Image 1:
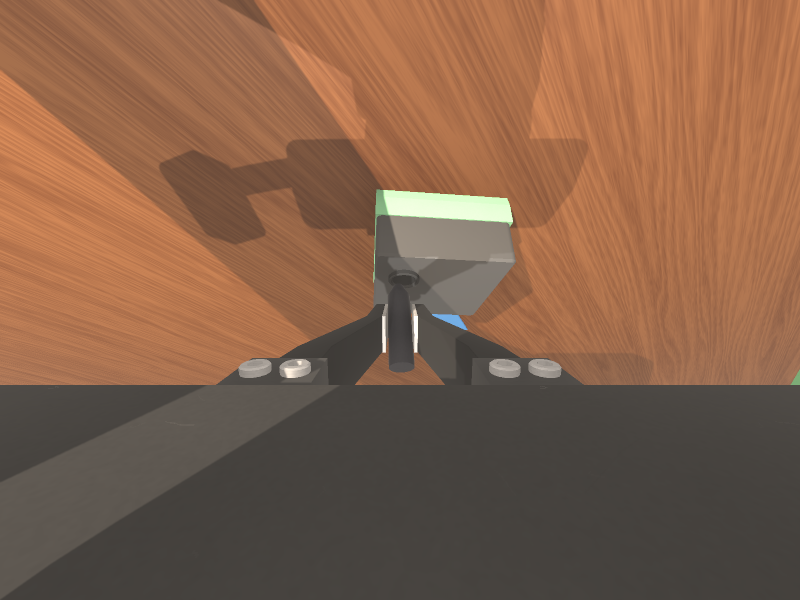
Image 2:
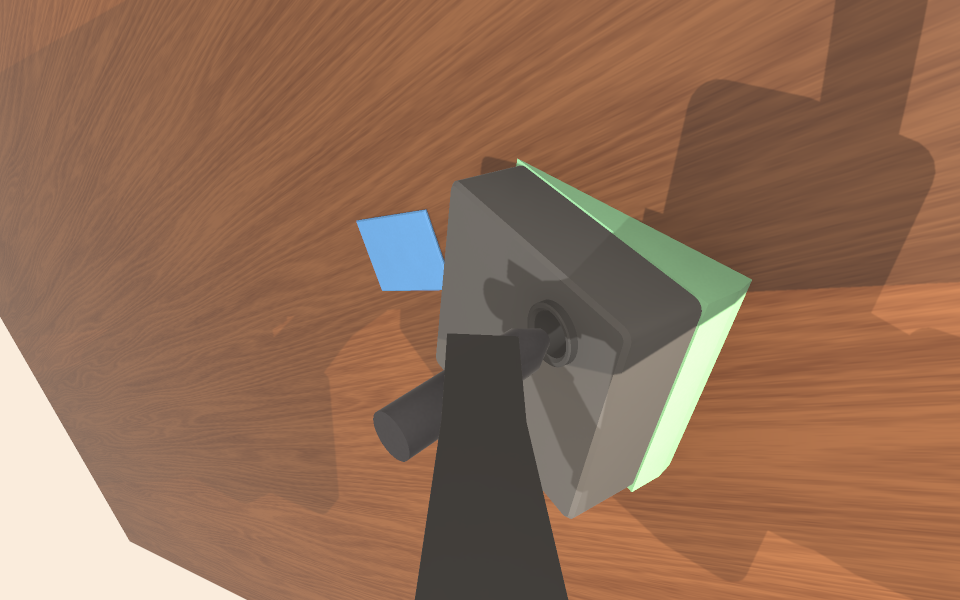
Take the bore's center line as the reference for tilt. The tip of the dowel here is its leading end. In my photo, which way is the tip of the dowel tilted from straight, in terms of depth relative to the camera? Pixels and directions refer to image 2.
Away from the camera

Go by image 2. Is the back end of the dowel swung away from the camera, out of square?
No

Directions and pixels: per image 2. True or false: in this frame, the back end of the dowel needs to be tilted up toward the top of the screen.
True

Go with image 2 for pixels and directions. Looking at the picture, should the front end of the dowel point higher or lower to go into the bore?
lower

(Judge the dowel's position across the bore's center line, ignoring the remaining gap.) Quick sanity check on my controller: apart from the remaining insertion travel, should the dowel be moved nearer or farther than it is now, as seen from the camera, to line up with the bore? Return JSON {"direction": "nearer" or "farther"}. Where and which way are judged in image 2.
{"direction": "farther"}

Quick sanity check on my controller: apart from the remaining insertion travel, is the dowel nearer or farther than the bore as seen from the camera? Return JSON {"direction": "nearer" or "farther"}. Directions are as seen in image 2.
{"direction": "nearer"}

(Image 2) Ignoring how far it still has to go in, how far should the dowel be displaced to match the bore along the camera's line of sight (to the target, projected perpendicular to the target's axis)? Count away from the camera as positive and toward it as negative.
+4.5 mm
